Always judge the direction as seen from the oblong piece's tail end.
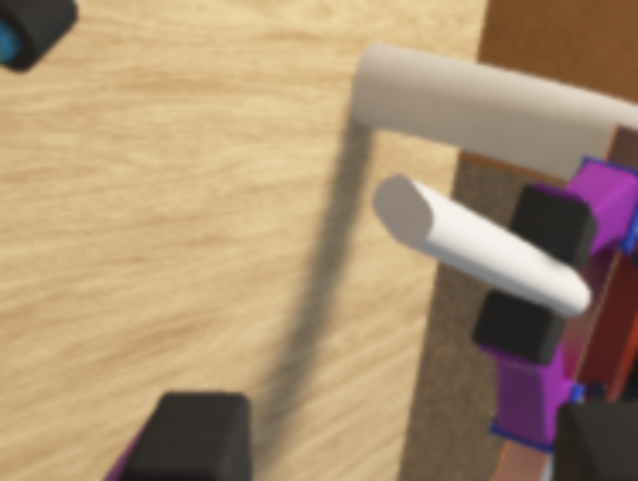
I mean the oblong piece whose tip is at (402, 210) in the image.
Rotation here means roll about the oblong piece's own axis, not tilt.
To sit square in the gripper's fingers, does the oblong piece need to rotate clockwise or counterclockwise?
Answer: Clockwise

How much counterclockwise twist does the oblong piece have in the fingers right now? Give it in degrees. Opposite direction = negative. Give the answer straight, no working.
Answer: 31.5
